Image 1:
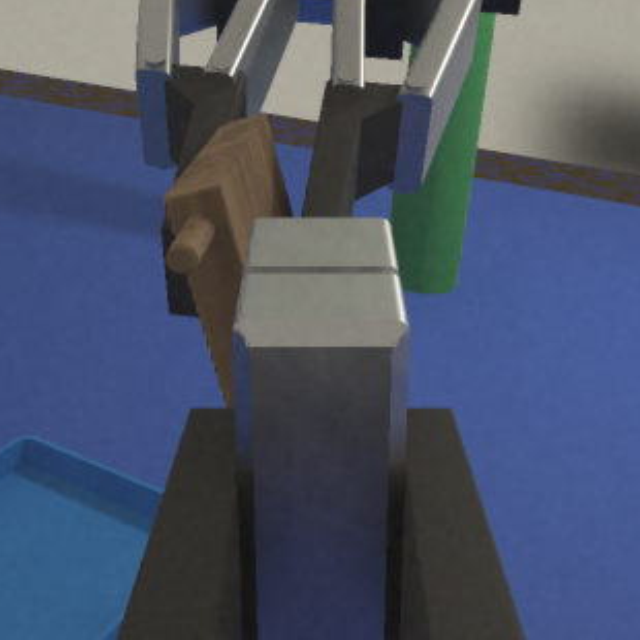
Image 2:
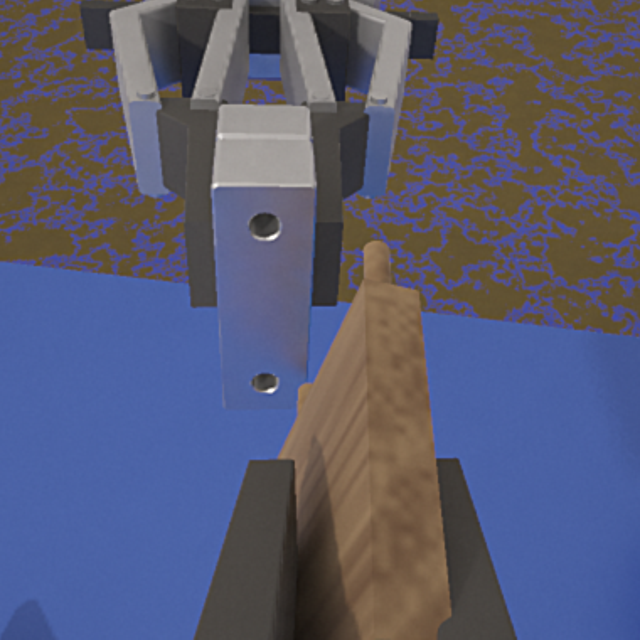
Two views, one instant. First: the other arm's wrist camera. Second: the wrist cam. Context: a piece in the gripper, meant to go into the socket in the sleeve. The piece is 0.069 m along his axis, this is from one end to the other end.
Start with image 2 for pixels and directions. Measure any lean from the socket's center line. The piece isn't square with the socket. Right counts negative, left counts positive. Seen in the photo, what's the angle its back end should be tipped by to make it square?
-5°

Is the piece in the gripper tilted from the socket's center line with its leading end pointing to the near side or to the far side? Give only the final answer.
Near side

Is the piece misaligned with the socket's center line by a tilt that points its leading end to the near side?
Yes

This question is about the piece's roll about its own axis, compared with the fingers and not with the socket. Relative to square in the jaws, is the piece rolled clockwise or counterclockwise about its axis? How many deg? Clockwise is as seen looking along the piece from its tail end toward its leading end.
Clockwise, 19°

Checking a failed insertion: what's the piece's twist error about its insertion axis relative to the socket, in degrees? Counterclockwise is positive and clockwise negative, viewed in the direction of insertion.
-14°

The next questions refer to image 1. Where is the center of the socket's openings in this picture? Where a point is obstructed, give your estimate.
(321, 415)

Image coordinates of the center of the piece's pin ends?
(221, 393)

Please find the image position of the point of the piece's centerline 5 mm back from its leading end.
(227, 377)

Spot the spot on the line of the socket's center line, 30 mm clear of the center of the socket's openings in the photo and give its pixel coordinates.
(321, 316)

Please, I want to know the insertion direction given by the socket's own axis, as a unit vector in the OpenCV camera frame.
[0.00, 0.32, -0.95]

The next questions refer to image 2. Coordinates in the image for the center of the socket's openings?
(264, 311)

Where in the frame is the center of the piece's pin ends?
(339, 324)

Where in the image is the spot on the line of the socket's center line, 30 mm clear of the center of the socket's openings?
(265, 433)

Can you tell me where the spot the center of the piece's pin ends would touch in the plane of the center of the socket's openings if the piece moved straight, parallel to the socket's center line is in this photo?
(338, 307)

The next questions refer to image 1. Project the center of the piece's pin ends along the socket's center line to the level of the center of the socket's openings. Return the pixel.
(218, 411)

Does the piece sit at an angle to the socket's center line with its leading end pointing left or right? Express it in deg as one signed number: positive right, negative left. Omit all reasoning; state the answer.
-5

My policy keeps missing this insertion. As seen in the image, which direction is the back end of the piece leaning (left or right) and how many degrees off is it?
Right, 5 degrees
